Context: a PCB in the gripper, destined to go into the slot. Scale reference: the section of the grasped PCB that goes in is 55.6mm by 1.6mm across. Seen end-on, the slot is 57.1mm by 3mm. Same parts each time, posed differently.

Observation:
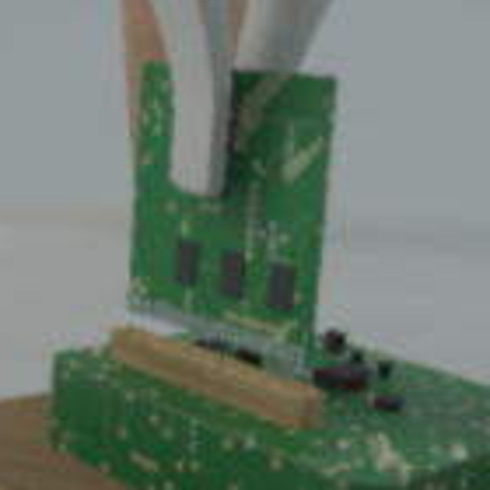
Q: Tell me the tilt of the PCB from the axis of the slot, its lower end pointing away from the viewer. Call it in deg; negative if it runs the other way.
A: 0
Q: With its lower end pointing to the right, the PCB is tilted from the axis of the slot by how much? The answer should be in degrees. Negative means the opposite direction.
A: +1
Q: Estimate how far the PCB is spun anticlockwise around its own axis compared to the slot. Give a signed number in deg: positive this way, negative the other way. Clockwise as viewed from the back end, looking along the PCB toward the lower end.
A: 0
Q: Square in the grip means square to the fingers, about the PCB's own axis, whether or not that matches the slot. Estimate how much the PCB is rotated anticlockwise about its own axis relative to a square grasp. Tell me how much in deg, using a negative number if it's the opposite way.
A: +15
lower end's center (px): x=212, y=337
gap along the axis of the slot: 0.0045 m

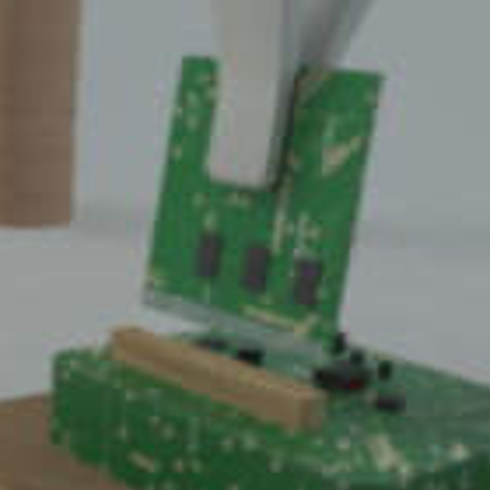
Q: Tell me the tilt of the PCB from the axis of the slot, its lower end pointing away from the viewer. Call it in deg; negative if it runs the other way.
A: -4
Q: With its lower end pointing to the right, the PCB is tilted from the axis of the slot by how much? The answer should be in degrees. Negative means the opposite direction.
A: -5
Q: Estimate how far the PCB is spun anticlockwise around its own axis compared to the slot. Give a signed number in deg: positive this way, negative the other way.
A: 0
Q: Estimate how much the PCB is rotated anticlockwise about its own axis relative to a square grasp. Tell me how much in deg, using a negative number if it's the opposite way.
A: 0
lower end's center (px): x=227, y=332
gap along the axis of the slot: 0.0067 m

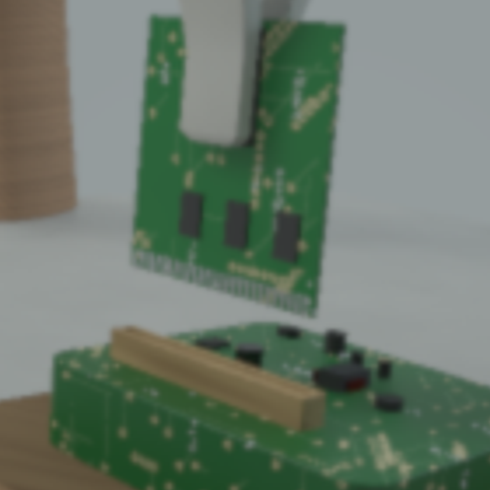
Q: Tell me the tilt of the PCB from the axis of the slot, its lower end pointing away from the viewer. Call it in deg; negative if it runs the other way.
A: 0
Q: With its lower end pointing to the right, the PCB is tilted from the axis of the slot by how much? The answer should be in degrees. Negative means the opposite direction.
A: 0
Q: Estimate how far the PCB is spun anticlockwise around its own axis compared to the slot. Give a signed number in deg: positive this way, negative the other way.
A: 0
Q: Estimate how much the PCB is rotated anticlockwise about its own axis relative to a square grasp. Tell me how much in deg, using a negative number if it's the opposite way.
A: 0
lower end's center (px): x=216, y=289
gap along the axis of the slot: 0.0149 m

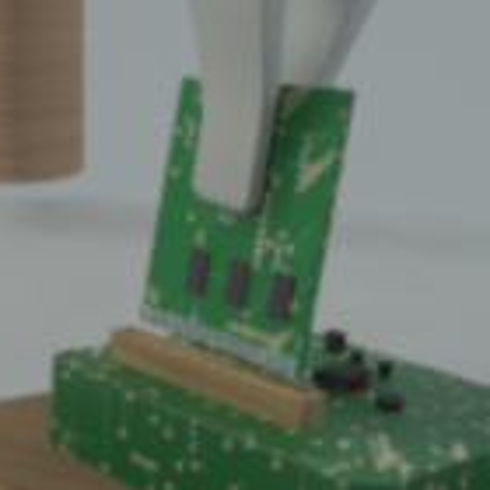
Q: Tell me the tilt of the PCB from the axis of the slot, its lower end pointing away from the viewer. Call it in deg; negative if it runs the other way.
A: -6
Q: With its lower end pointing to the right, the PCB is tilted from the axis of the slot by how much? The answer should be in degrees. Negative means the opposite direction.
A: -5
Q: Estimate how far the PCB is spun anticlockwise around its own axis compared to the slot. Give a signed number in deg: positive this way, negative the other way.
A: -7
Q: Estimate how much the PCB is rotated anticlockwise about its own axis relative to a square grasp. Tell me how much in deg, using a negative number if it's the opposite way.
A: -7
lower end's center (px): x=213, y=347
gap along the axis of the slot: 0.0024 m

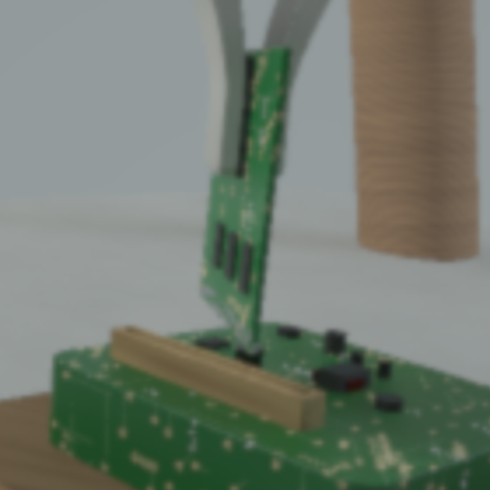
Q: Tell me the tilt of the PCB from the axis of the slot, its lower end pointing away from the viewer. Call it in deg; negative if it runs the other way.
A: -1
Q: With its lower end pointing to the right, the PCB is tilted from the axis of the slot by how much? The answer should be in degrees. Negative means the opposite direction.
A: -1
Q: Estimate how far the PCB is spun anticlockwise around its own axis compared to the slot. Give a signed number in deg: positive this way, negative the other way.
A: -33
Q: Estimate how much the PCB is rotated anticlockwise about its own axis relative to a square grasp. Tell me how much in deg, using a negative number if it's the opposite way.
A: 0
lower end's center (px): x=224, y=321
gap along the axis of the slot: 0.0086 m

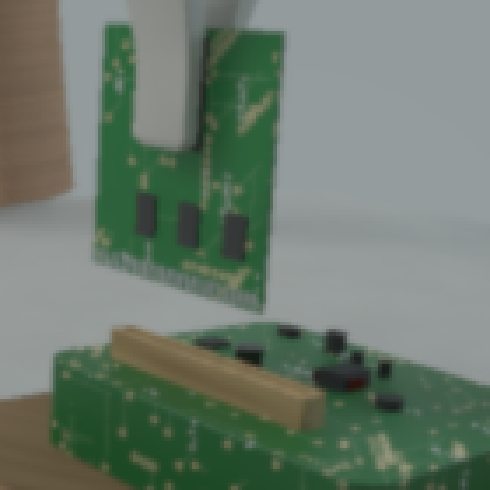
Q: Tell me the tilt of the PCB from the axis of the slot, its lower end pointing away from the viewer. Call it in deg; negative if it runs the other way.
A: +2
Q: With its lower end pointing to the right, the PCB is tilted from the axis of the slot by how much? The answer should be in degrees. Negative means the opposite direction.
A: +1
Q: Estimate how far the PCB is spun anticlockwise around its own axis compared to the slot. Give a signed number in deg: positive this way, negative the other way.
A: 0
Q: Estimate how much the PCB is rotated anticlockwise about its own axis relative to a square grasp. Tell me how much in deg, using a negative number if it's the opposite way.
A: +1
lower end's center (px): x=171, y=286
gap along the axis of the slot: 0.0127 m
